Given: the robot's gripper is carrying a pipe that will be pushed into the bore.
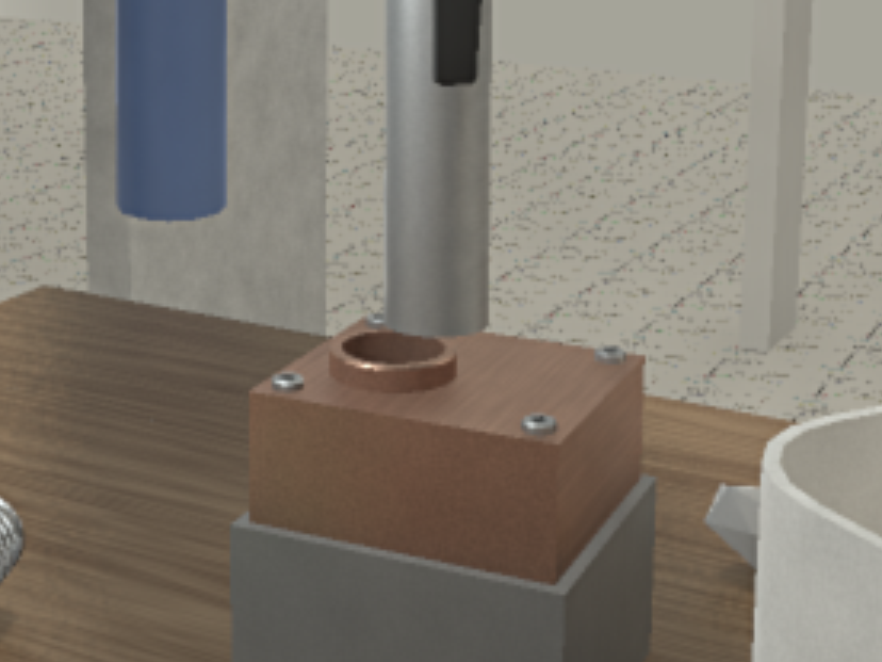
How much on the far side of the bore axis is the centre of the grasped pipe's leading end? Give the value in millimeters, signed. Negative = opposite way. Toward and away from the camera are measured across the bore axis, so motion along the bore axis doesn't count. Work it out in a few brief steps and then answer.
Lower end at (436, 323), bore at (393, 347)
Gap along the axis ≈ 9.4 mm
Pushed straight in, it lands at (435, 371)
Its miss has a component of 23.0 px nearer to the camera
Scale that way ≈ 1.67 px/mm
Offset = 23.0 / 1.67 = 13.8 mm
Final answer: -13.8
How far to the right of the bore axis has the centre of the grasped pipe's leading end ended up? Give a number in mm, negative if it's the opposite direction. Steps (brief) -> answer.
Lower end at (436, 323), bore at (393, 347)
Gap along the axis ≈ 9.4 mm
Pushed straight in, it lands at (435, 371)
Its miss has a component of 42.6 px to the right
Scale that way ≈ 5.23 px/mm
Offset = 42.6 / 5.23 = 8.1 mm
Final answer: 8.1
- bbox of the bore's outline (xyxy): [341, 331, 445, 364]
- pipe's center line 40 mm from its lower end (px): (437, 111)
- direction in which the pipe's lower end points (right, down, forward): [0.00, 0.99, 0.13]
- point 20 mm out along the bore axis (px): (394, 247)
